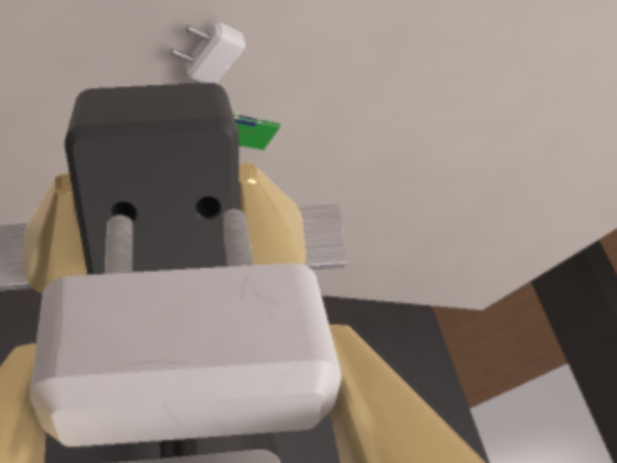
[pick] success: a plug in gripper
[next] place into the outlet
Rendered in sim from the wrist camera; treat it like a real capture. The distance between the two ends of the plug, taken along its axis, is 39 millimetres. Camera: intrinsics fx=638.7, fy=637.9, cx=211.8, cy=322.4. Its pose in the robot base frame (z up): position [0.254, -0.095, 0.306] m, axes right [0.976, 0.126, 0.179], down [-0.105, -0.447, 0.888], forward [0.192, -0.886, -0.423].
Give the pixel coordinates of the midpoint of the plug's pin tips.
(176, 220)

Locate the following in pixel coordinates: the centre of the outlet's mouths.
(166, 210)

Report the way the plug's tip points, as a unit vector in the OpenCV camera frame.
[-0.08, -0.75, 0.65]

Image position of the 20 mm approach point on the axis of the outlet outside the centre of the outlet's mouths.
(168, 258)

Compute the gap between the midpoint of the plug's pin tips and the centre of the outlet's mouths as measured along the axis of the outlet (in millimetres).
34

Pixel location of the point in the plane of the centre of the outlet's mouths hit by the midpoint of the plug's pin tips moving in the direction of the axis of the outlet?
(171, 142)

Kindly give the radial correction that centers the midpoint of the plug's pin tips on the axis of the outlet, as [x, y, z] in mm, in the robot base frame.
[-1.2, -14.6, 6.8]

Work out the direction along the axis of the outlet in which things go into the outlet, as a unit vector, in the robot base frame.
[0.14, -0.43, -0.89]

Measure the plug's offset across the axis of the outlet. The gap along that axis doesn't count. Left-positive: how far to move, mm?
2 mm

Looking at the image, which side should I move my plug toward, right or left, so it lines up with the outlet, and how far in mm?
Left, 2 mm

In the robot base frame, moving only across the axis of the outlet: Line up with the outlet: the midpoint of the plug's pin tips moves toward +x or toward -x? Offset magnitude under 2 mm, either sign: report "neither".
neither

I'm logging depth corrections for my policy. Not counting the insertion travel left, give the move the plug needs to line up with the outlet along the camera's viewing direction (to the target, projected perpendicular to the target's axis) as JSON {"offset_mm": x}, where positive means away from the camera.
{"offset_mm": 16}

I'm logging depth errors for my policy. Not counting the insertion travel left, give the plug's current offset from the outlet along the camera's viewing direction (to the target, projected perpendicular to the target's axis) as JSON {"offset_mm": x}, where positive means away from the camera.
{"offset_mm": -16}

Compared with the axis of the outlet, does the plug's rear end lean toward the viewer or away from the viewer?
away

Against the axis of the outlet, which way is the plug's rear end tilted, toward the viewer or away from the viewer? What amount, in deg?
11° away
